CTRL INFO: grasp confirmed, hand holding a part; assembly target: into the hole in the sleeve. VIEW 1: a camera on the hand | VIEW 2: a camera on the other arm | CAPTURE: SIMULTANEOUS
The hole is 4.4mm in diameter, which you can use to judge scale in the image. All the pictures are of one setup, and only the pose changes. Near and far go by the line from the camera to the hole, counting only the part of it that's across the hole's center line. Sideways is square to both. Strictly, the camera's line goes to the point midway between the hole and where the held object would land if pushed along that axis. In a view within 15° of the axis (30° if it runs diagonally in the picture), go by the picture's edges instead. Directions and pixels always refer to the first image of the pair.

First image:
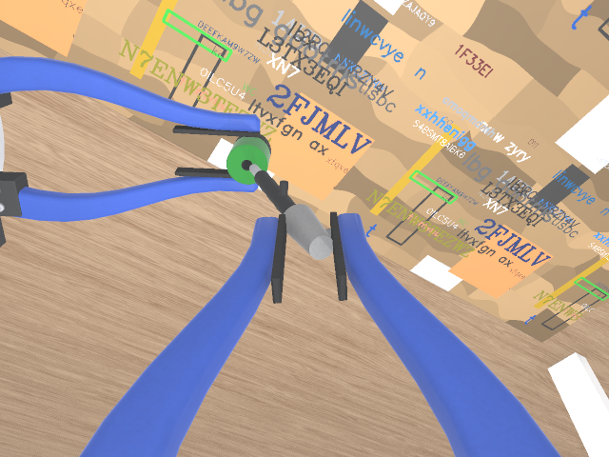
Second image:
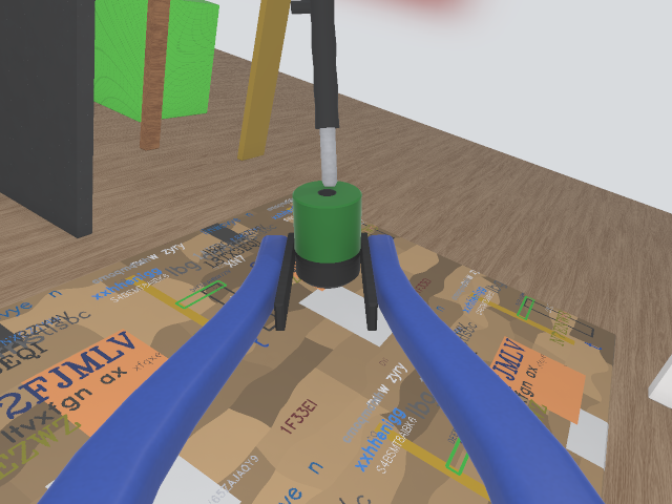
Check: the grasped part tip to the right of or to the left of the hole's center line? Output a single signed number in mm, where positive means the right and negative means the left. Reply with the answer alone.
+2.8
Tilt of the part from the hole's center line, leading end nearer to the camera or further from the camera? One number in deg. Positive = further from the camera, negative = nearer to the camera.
+8
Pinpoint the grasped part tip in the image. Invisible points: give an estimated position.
(253, 167)

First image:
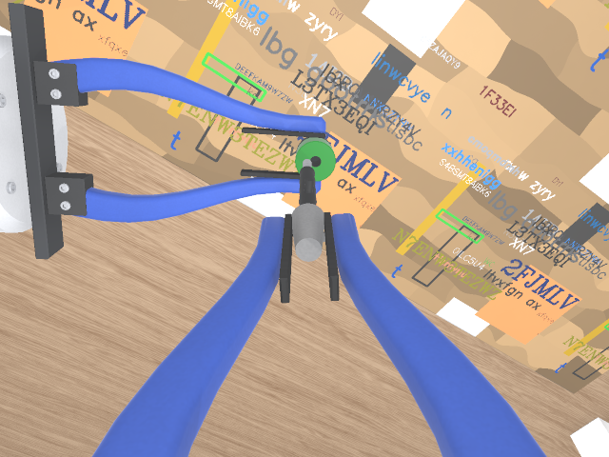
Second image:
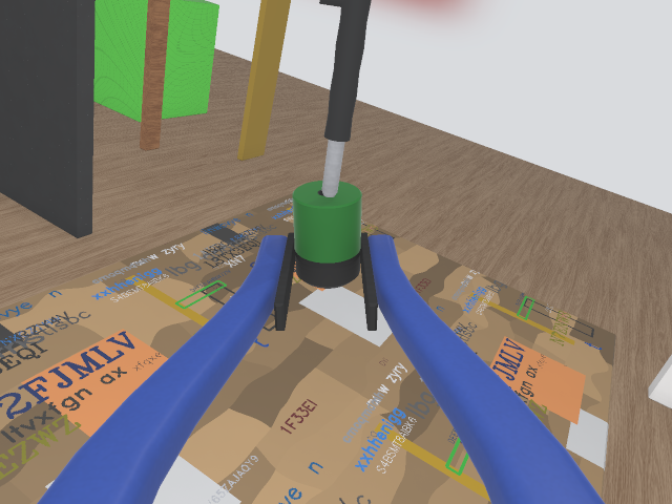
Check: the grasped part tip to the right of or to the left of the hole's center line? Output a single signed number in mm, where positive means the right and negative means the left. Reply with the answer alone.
-3.6
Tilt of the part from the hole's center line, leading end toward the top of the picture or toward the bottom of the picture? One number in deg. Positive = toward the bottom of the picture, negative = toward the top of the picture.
-8
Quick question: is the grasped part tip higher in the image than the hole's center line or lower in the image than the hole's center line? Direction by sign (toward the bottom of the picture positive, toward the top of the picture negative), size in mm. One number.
+0.2
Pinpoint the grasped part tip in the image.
(307, 162)

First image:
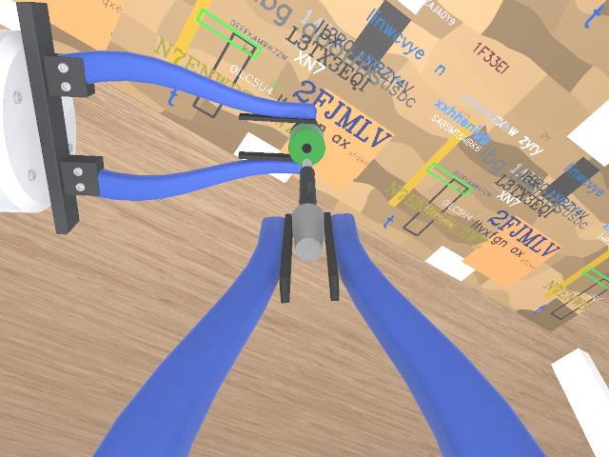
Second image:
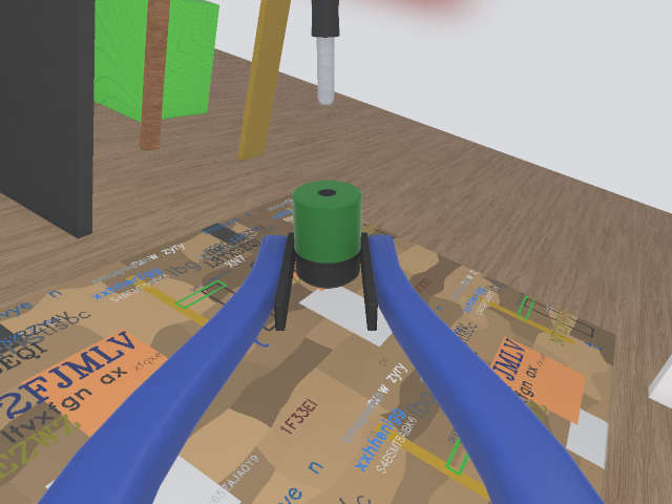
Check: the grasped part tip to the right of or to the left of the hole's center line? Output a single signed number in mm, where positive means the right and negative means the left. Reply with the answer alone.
0.0
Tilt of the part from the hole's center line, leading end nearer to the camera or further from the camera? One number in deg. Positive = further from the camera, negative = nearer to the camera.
0
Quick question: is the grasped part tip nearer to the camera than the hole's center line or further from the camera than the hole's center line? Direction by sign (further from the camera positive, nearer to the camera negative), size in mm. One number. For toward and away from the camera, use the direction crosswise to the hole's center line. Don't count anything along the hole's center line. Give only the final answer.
0.0
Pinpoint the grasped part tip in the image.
(307, 162)
